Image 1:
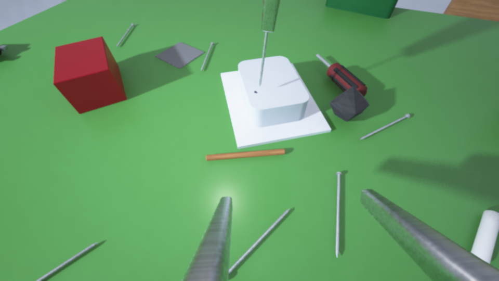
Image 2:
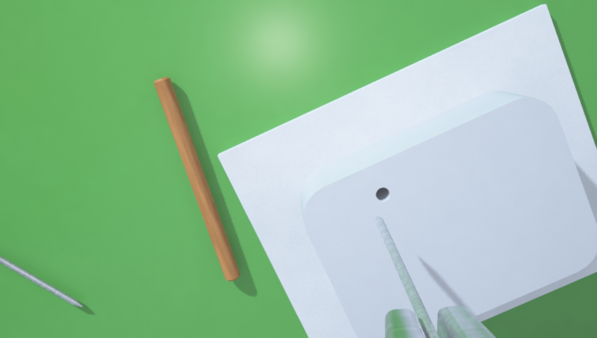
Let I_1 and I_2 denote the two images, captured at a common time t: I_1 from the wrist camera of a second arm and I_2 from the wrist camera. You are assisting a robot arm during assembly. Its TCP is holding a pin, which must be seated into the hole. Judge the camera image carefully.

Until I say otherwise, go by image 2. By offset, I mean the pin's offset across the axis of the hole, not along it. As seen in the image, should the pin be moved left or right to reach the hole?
Right
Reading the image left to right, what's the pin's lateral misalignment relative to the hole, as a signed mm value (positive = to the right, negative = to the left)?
-3.1 mm
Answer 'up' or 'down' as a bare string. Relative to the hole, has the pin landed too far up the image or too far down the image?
down
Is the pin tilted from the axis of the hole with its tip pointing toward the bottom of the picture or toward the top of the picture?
up
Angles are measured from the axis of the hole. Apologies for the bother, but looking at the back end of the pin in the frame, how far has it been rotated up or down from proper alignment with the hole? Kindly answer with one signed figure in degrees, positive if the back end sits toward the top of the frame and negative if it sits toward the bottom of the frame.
-4°
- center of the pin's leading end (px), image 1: (259, 86)
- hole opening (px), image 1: (256, 91)
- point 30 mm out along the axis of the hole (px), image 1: (256, 64)
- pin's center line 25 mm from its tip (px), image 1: (262, 63)
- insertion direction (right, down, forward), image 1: [0.01, 0.61, 0.79]
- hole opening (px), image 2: (383, 194)
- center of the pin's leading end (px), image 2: (377, 216)
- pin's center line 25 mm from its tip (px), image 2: (394, 255)
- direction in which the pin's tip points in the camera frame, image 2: [-0.04, -0.29, 0.96]
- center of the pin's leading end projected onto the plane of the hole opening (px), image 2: (372, 207)
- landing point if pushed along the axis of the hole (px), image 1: (259, 94)
